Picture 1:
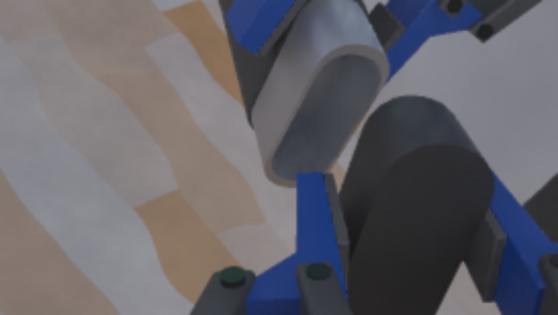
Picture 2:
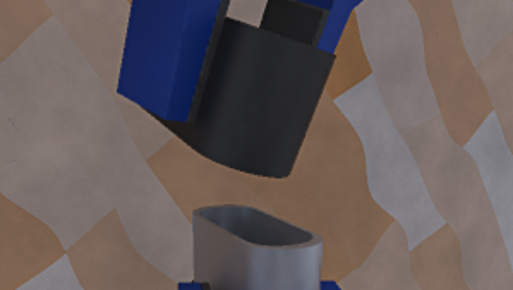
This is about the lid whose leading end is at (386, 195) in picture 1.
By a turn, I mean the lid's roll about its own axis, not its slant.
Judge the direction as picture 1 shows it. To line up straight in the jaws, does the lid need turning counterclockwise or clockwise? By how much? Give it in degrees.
16 degrees counterclockwise

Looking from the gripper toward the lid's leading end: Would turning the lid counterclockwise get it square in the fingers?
Yes
